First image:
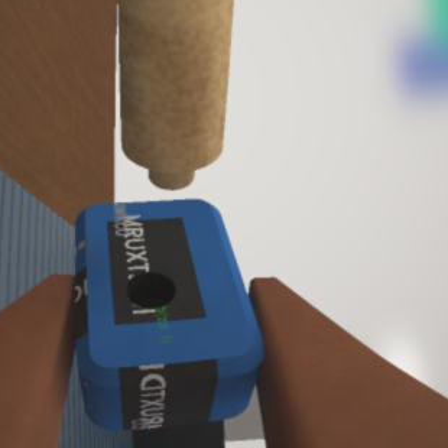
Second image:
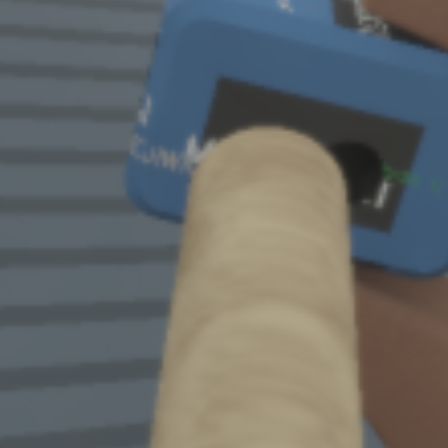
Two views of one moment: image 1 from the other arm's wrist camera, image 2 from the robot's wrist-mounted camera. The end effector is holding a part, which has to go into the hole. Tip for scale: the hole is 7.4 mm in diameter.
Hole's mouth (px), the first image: (150, 289)
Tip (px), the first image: (171, 177)
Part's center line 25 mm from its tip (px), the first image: (175, 19)
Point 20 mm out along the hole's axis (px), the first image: (152, 187)
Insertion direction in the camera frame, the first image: [-0.04, 0.88, 0.47]
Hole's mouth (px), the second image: (348, 173)
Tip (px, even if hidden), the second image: (268, 172)
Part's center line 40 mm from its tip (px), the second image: (258, 402)
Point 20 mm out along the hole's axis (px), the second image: (359, 259)
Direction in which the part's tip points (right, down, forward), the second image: [0.03, -0.34, 0.94]
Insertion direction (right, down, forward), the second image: [0.01, -0.33, 0.94]
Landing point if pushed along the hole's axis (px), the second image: (268, 118)
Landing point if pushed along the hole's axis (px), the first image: (167, 243)
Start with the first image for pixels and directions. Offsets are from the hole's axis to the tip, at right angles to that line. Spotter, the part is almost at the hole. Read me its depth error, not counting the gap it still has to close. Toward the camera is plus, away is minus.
-10.6 mm
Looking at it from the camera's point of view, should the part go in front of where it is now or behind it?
front
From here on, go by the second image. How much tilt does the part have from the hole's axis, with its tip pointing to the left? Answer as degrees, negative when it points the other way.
-1.1
